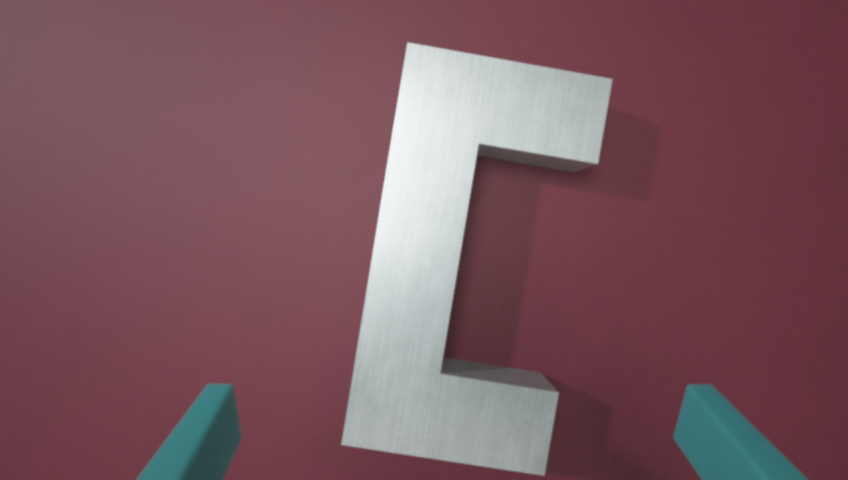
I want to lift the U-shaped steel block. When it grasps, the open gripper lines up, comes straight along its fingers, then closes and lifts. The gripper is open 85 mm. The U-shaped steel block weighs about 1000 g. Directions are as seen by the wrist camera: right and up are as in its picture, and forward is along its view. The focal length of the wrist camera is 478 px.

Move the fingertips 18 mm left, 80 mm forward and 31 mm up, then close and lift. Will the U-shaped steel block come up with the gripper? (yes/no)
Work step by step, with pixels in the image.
Open fingertips: (275, 244) and (513, 246)
Their height above the table: 7 mm
Way in: clear.
The fingers overlap it by 18 mm from their tips.
Width at the pads: 29 mm
Once gripped, the pads press on it about 5° from head-on.
Weight: about 1000 g
Center of mass: (452, 256)
The pads can hold that.
Answer: yes
